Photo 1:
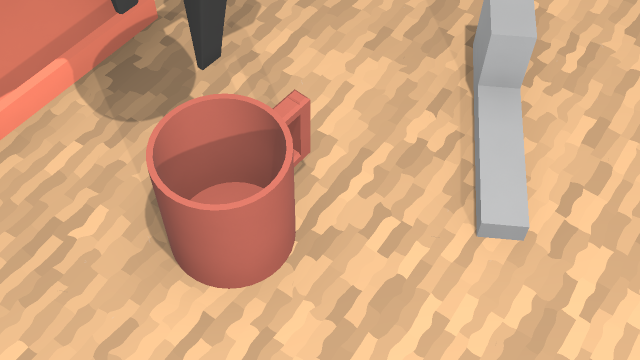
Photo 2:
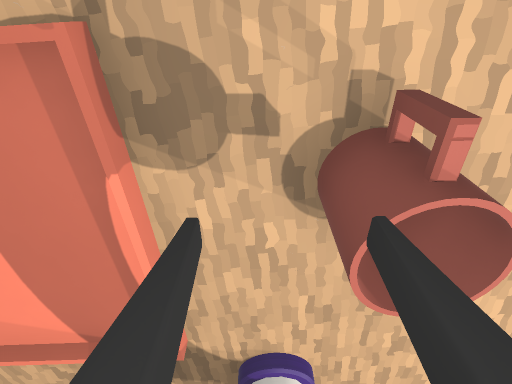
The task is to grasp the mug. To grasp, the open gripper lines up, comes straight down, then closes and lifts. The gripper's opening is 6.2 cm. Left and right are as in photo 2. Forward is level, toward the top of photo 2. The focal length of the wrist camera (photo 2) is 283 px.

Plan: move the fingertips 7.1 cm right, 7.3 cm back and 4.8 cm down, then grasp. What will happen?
It slips out as the fingers close.

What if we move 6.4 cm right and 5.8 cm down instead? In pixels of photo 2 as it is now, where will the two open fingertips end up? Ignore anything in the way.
(335, 162) and (450, 161)

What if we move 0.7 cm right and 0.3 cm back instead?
(221, 237) and (387, 236)

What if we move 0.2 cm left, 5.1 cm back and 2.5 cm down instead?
(214, 274) and (329, 273)

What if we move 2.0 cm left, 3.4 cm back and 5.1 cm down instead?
(186, 220) and (292, 219)

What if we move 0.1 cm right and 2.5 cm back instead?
(209, 278) and (358, 277)

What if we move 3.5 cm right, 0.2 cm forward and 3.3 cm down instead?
(287, 182) and (420, 181)

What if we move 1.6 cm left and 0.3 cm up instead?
(155, 236) and (327, 235)
